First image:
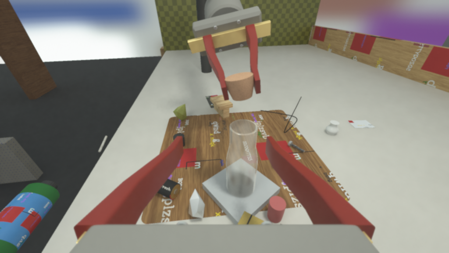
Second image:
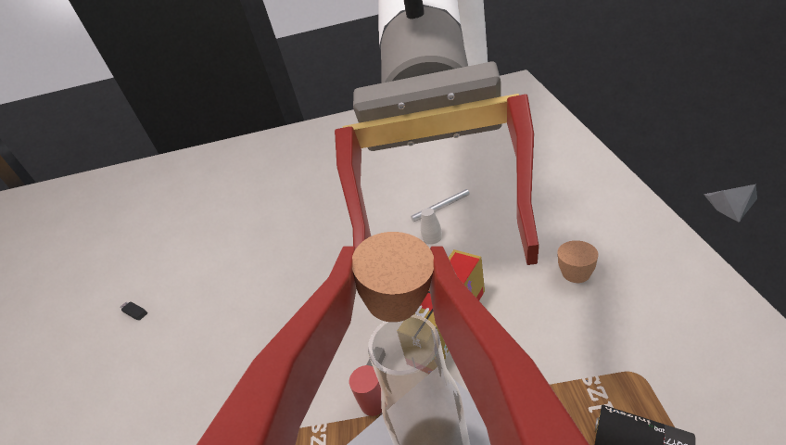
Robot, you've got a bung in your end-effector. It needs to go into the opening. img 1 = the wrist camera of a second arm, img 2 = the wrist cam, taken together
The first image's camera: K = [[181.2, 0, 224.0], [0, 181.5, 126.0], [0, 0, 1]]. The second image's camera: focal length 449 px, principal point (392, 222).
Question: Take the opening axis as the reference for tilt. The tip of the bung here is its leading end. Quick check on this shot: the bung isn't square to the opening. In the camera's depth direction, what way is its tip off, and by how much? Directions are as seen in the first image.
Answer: Toward the camera, 4.1°
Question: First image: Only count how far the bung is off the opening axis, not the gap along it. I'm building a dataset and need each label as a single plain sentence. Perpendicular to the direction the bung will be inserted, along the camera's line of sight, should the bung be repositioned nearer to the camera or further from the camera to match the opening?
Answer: It should be repositioned nearer to the camera.
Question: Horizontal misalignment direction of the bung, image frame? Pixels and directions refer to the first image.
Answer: left
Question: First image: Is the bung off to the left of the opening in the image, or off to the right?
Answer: It's off to the left.
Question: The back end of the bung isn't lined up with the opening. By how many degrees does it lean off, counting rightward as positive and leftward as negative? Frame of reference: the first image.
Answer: -11.8°
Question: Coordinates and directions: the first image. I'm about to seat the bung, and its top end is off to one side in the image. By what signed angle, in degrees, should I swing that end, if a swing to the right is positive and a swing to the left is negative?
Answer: 11.8°
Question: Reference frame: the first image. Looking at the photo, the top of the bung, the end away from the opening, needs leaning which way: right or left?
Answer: right
